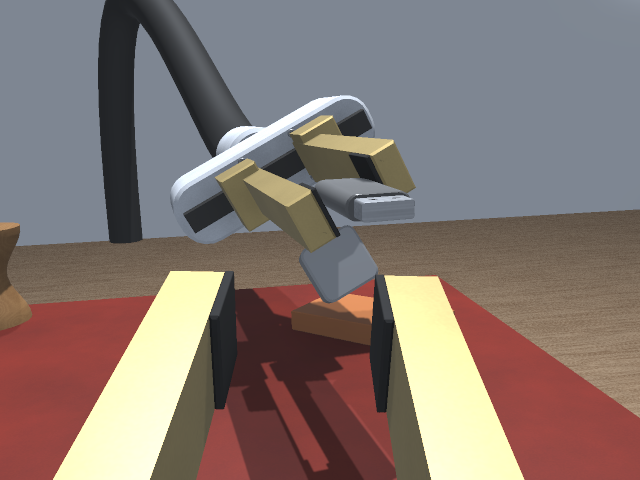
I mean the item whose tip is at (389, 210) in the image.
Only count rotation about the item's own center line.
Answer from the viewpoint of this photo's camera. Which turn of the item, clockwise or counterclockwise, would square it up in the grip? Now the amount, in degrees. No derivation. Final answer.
Counterclockwise, 27 deg
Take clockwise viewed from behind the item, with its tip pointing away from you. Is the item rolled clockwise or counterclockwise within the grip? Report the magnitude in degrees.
Counterclockwise, 27 deg
